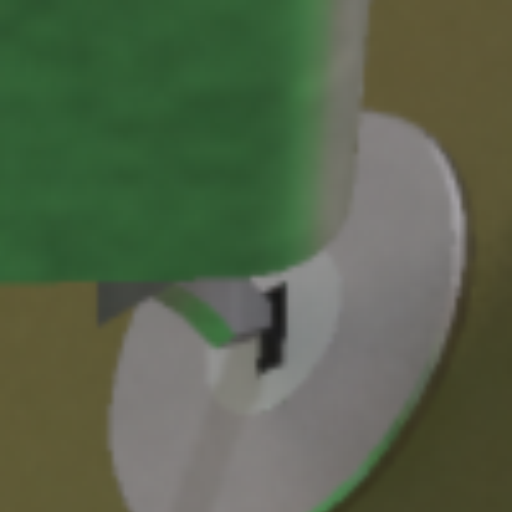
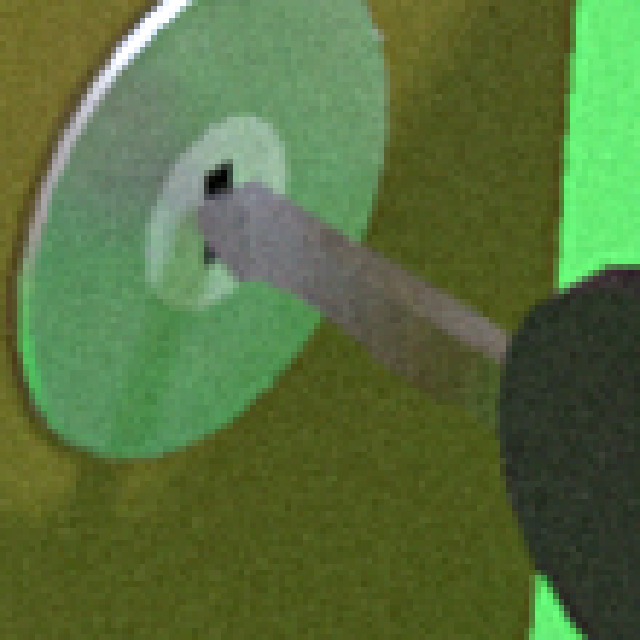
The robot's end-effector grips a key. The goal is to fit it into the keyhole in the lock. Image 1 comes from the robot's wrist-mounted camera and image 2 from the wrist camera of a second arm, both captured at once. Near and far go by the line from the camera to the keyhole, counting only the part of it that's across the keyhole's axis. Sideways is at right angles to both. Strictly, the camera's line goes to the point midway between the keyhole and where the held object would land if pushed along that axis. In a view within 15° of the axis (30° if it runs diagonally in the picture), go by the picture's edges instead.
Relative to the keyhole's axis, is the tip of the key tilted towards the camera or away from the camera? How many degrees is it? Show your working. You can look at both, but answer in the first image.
Tip at [260, 322]
10 mm back along its center line: [140, 263]
If it were straight, that would be at [150, 257]
The difference has a component of 5.9 px away from the camera
At about 8.7 px/mm, that's 5.9 / 8.7 = 0.7 mm
Its tail end leans asin(0.7 / 10) = 4° that way, so its tip points towards the camera
Final answer: towards, 4°
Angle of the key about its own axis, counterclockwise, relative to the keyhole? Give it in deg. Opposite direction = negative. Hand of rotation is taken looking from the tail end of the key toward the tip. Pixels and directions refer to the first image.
5
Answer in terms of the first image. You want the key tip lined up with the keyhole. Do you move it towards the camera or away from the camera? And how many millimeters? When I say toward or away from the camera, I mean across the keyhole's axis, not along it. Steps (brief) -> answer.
The first image: tip at [260, 322], keyhole at [272, 329]
The second image: tip at [210, 209], keyhole at [217, 213]
Let g be the gap along the axis, d the offset away from the first image's camera, and s the offset downward in the first image
s ≈ 0.0 mm
In the first image it looks 0.9 mm out along the axis: 0.8 g + 0.59 d = 0.9
In the second image it looks -0.5 mm out along the axis: 0.82 g - 0.57 d - 0.02 s = -0.5
Solving: g = 0.2 mm, d = 1.2 mm
Final answer: towards, 1.2 mm
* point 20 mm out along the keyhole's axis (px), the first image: [43, 194]
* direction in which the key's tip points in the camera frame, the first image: [0.78, 0.32, 0.53]
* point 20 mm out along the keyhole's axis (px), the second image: [486, 354]
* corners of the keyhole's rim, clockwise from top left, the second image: [203, 173], [233, 157], [231, 251], [202, 268]
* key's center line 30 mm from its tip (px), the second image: [597, 452]
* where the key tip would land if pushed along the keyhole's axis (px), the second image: [207, 207]
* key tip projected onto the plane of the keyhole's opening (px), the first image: [263, 324]
